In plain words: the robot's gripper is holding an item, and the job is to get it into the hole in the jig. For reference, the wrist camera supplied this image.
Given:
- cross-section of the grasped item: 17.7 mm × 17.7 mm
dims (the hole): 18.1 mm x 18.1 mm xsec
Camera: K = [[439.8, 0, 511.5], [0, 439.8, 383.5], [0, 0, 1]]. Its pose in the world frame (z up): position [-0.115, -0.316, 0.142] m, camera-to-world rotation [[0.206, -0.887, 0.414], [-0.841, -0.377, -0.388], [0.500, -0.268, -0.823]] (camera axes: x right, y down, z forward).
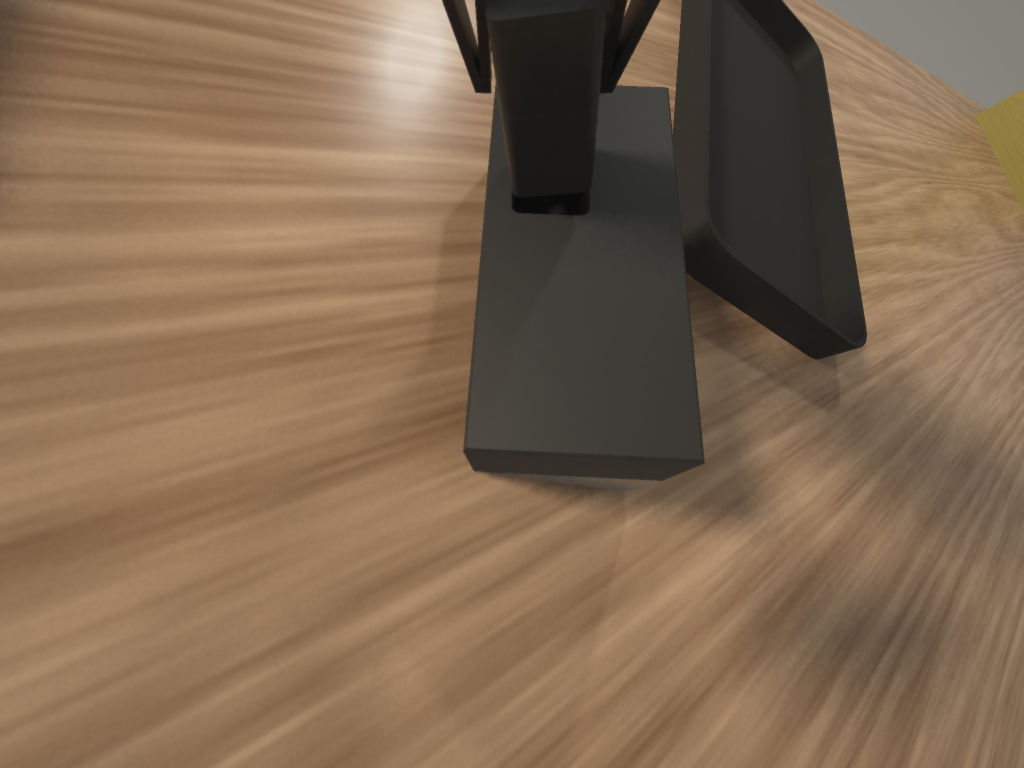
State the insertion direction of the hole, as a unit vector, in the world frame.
[0.09, -0.49, -0.87]

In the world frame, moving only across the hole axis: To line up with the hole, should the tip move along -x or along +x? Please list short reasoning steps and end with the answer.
Move right ≈ 0.5 mm, along [0.10, -0.86, 0.50]
Move to the far side ≈ -2.1 mm, along [0.99, 0.13, 0.03]
x: 0.5 × 0.1 + -2.1 × 0.99 = -2.0 mm
=> -x

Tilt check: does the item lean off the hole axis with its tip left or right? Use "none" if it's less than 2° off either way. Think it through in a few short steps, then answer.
Tip at [551, 163]
30 mm back along its center line: [546, 19]
If it were straight, that would be at [566, 14]
The difference has a component of 19.6 px left
At about 6.14 px/mm, that's 19.6 / 6.14 = 3.2 mm
Its back end leans asin(3.2 / 30) = 6° that way, so its tip points right
=> Right

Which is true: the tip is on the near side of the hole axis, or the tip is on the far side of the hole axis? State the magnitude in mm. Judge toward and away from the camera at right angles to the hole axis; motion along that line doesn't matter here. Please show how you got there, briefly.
Tip at [551, 163], hole at [551, 183]
Gap along the axis ≈ 3.7 mm
Pushed straight in, it lands at [549, 175]
Its miss has a component of 7.1 px to the far side
Scale that way ≈ 3.34 px/mm
Offset = 7.1 / 3.34 = 2.1 mm
=> Far side, 2.1 mm

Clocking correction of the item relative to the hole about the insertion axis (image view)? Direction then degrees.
CW 3 deg

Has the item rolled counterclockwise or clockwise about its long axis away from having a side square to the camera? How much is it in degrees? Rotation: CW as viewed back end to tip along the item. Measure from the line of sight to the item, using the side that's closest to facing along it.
0°

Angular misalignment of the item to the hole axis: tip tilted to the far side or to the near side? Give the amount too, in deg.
Far side, 3°

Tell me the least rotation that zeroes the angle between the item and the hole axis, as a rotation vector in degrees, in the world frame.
[6, 3, -1]

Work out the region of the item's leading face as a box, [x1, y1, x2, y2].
[512, 129, 592, 198]

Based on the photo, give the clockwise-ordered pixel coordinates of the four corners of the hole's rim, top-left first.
[514, 152], [589, 154], [590, 216], [510, 212]

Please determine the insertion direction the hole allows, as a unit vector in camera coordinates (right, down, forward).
[0.00, 0.34, 0.94]

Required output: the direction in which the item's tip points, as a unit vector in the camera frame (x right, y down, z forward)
[0.11, 0.30, 0.95]

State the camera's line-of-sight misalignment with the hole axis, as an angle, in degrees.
44°
